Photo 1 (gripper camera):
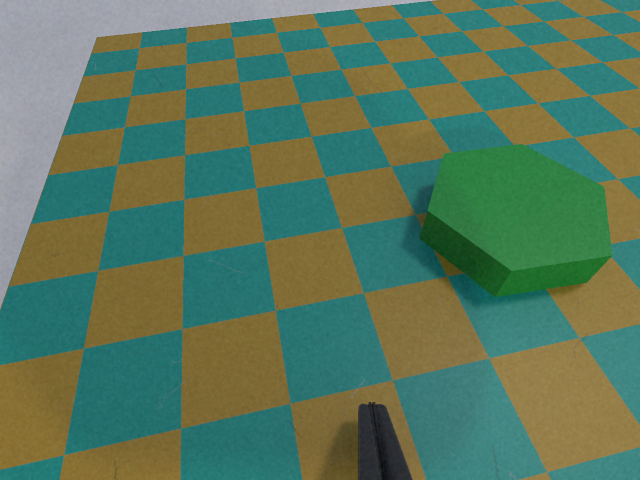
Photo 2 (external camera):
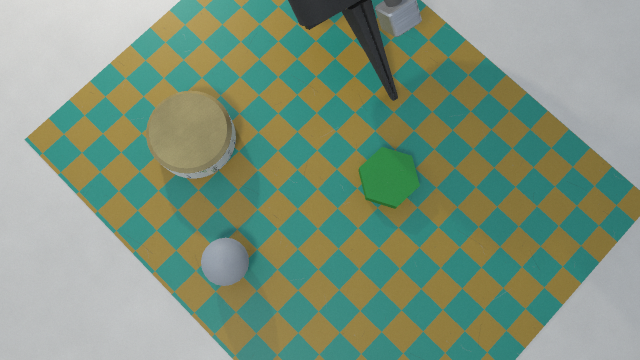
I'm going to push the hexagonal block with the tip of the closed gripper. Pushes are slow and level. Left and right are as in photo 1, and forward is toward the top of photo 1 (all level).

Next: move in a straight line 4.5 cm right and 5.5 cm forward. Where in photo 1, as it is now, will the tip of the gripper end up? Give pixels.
(490, 239)

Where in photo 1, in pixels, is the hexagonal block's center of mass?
(509, 213)

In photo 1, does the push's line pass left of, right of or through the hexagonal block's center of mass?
Through it

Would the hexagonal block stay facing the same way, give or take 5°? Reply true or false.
true
